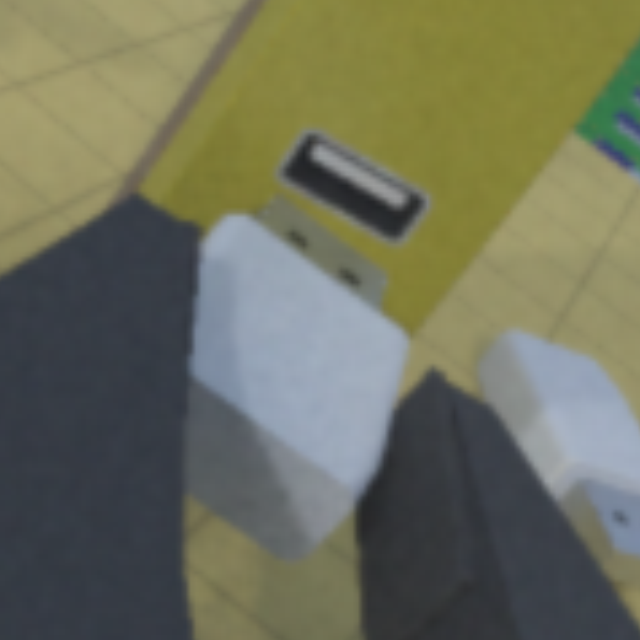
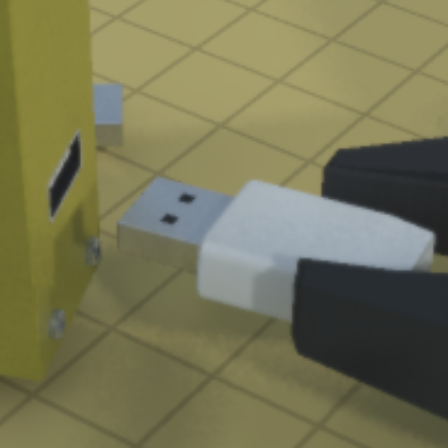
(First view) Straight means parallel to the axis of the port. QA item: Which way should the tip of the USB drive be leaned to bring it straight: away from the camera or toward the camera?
The tip should be leaned 5.4° toward the camera.
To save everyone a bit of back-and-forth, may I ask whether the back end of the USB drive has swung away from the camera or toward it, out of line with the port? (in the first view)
Toward
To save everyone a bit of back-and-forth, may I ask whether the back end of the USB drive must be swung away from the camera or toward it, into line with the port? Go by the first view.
Away
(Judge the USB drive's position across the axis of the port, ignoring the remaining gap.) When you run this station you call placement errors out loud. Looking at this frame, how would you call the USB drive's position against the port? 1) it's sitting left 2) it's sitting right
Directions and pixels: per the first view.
1
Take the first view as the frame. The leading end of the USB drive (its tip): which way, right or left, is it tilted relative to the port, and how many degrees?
Right, 7.9°
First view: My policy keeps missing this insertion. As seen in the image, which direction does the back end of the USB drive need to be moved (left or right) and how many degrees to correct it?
Right, 7.9 degrees
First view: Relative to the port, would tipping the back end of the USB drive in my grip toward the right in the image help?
Yes
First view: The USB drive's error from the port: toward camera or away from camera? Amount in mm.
Away from camera, 1.4 mm.
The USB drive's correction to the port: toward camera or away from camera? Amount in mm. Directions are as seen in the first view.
Toward camera, 1.4 mm.
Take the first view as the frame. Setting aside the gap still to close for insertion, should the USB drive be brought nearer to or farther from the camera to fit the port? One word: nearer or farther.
nearer
